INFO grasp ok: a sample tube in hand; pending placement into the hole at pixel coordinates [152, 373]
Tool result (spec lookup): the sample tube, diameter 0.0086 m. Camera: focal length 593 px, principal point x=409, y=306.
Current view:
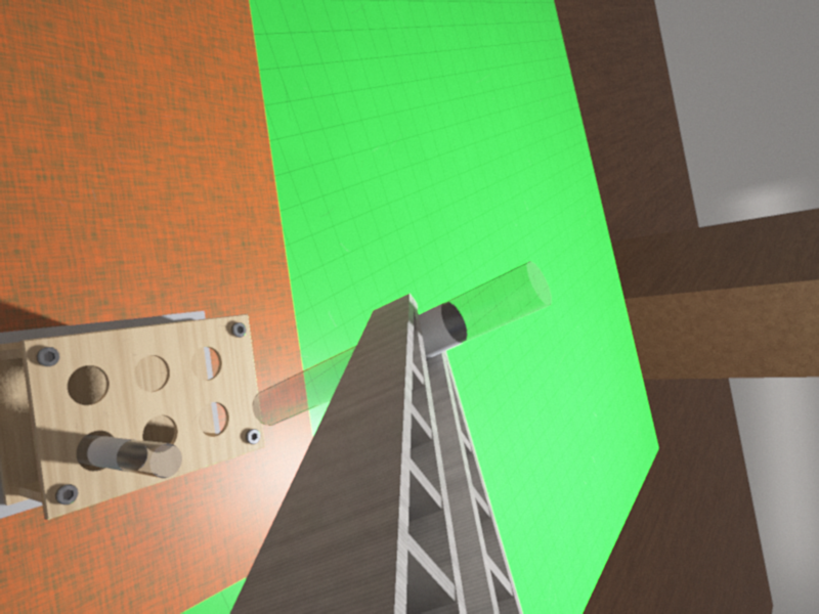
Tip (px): x=265, y=409
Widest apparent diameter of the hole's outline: 38 px
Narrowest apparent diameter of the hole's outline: 35 px
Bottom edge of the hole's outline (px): x=151, y=392
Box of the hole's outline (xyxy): [134, 355, 170, 392]
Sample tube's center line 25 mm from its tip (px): x=341, y=374
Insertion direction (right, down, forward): [-0.77, 0.09, 0.63]
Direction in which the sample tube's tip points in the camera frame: [-0.78, 0.39, 0.49]
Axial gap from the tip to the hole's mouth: 69.2 mm
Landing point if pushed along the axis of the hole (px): x=128, y=404
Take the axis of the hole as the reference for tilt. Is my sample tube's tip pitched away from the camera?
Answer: No.
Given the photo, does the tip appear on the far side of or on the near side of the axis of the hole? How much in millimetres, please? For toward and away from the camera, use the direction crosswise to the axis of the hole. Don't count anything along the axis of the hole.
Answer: 7.3 mm to the near side
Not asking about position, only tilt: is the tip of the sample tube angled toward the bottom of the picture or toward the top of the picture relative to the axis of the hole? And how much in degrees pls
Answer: 18° down
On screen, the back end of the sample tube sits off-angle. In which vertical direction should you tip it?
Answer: Down
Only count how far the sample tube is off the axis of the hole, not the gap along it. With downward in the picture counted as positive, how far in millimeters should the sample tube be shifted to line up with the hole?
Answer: -9.8 mm
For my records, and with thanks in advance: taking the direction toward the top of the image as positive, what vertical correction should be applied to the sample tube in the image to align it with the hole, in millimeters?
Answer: +9.8 mm
